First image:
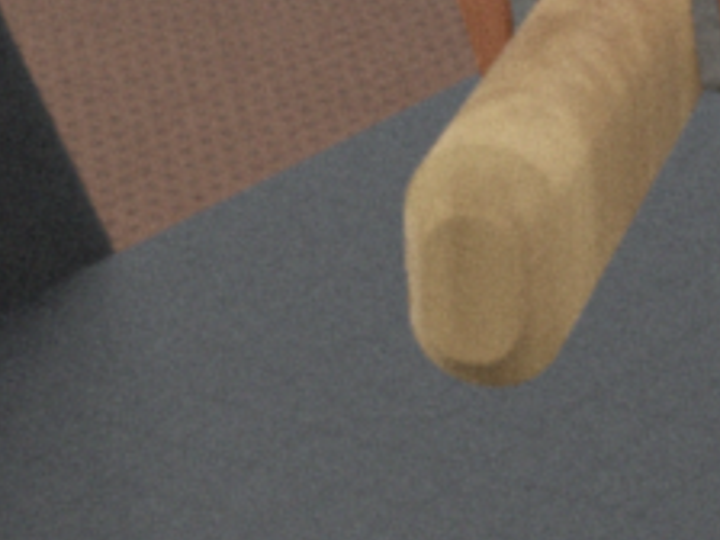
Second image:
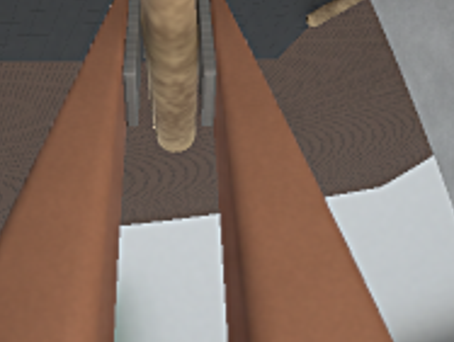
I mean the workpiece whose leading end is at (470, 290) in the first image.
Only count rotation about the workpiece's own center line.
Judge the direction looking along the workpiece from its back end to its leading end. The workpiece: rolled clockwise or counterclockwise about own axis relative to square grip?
counterclockwise
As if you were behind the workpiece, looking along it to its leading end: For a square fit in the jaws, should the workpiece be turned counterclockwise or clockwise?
clockwise
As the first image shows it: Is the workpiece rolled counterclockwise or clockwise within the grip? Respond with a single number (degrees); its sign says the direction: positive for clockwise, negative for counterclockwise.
12.4
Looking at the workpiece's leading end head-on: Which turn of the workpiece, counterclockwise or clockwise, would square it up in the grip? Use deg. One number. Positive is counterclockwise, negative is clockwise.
12.4
